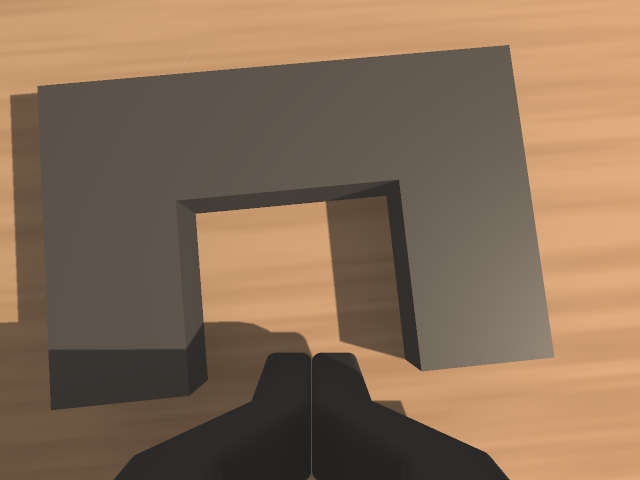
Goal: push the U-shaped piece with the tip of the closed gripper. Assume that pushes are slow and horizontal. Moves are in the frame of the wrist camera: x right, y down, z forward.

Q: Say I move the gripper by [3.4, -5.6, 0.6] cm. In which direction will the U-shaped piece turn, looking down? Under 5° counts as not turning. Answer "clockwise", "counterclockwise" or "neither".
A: counterclockwise

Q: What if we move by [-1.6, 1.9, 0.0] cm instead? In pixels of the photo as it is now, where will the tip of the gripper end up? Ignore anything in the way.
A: [241, 477]

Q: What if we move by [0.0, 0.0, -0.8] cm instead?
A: [311, 403]
